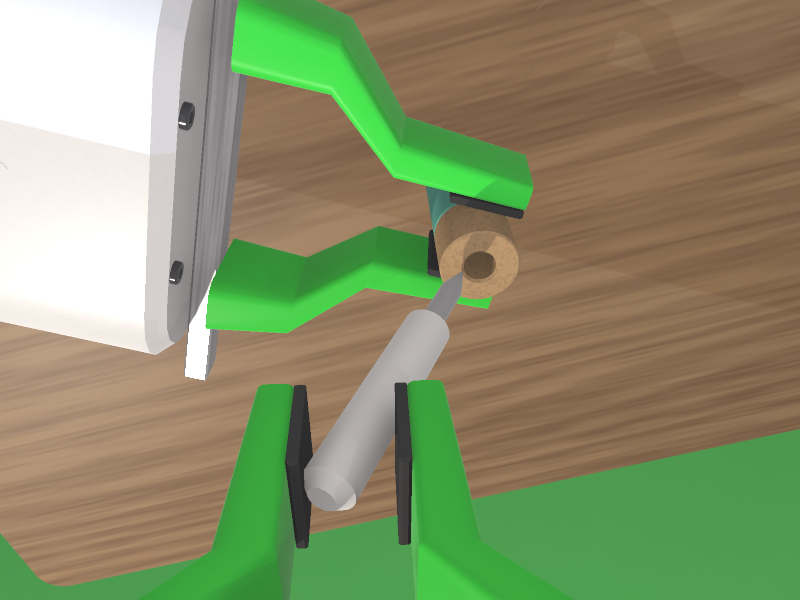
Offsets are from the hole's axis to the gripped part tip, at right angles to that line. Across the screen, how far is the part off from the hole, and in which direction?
4 mm to the left
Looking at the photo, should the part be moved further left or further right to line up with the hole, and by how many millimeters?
Further right, 4 mm
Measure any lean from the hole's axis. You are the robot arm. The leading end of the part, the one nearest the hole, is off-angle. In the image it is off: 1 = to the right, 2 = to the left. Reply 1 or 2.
1
